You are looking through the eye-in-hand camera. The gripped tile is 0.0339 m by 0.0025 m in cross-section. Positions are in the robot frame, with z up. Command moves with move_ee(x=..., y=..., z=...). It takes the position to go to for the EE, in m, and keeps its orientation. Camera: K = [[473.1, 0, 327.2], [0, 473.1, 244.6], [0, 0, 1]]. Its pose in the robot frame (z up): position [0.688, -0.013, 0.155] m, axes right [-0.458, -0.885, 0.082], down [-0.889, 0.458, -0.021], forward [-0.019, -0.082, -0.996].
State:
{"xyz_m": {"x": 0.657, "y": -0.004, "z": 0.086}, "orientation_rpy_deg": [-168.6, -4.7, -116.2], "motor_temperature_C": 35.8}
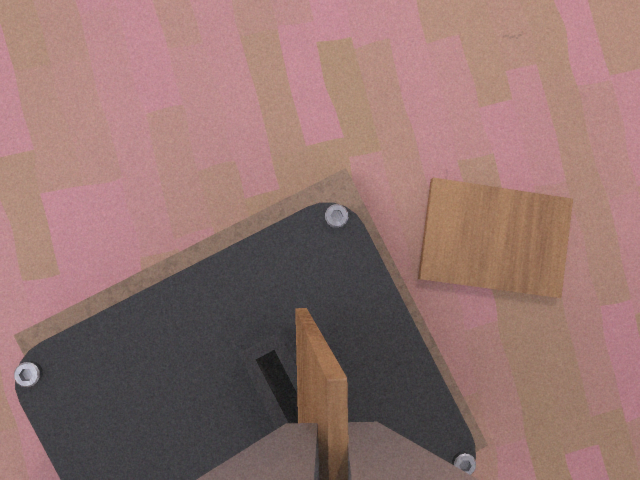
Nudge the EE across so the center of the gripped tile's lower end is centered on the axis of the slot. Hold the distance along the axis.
move_ee(x=0.648, y=0.001, z=0.086)
